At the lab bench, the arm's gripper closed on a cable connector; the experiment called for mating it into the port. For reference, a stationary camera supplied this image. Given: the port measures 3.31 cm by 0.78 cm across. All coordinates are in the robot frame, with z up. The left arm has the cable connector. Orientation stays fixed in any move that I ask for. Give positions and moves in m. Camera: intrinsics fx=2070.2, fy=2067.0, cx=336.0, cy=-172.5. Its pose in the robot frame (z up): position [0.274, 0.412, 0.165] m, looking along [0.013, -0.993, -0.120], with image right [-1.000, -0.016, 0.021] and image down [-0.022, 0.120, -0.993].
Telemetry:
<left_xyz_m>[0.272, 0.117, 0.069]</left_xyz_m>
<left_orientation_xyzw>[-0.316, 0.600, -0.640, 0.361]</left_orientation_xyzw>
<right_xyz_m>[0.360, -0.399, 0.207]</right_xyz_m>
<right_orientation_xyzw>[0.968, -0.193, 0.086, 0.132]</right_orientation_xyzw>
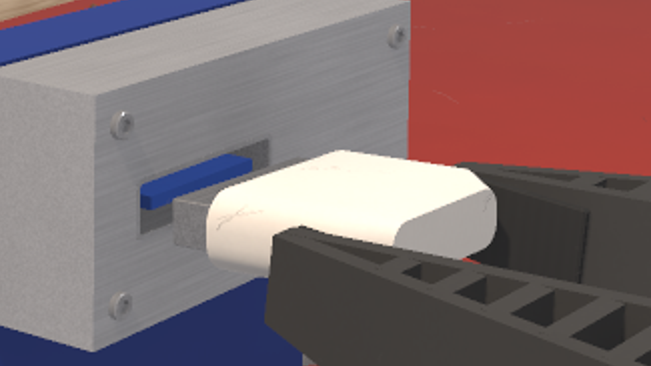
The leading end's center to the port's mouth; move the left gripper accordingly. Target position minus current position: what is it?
[0.005, -0.003, 0.001]
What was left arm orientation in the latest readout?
[-0.316, 0.600, -0.640, 0.361]
